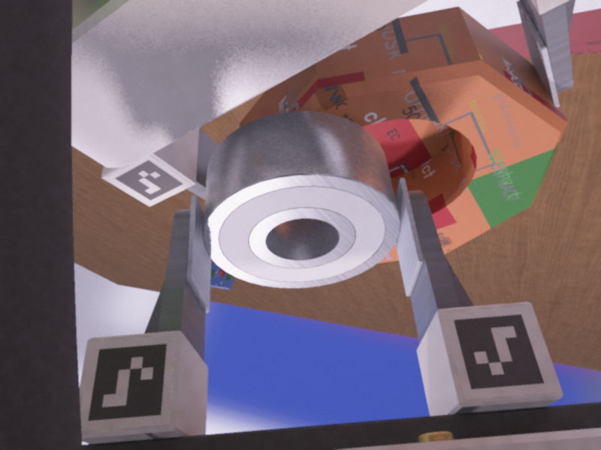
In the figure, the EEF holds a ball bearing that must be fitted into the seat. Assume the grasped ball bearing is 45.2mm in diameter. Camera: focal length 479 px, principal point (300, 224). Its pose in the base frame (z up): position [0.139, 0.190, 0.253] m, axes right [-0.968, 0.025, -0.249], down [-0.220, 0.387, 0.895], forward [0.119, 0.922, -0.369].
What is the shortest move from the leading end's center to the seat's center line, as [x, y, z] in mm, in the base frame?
[-22.7, 5.4, -6.6]
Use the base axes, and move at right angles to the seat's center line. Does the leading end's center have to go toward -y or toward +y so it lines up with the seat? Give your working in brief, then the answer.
Move to the right ≈ 22.7 mm, along [-0.93, -0.13, -0.34]
Move further from the camera ≈ 8.5 mm, along [-0.18, 0.98, 0.12]
y: 22.7 × -0.13 + 8.5 × 0.98 = 5.4 mm
Answer: +y
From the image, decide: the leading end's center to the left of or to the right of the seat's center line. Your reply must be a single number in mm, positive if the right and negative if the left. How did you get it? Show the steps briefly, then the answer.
Leading end at (297, 180), seat at (387, 182)
Gap along the axis ≈ 1.5 mm
Pushed straight in, it lands at (297, 176)
Its miss has a component of 88.0 px to the left
Scale that way ≈ 3.88 px/mm
Offset = 88.0 / 3.88 = 22.7 mm
Answer: -22.7
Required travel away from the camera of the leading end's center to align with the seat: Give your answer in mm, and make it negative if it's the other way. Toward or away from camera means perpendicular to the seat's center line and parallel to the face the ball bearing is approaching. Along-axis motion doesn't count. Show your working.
Leading end at (297, 180), seat at (387, 182)
Gap along the axis ≈ 1.5 mm
Pushed straight in, it lands at (297, 176)
Its miss has a component of 20.0 px nearer to the camera
Scale that way ≈ 2.36 px/mm
Offset = 20.0 / 2.36 = 8.5 mm
Answer: +8.5
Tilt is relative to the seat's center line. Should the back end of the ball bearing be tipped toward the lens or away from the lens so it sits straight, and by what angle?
Away from the lens, 3°
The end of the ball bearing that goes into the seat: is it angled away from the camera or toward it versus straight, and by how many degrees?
Away from the camera, 3°
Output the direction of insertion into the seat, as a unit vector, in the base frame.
[0.31, 0.17, -0.93]
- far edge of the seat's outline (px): (388, 227)
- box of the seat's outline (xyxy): [300, 119, 476, 229]
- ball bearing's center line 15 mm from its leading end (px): (301, 228)
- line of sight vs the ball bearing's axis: 48°
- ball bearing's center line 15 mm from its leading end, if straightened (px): (301, 231)
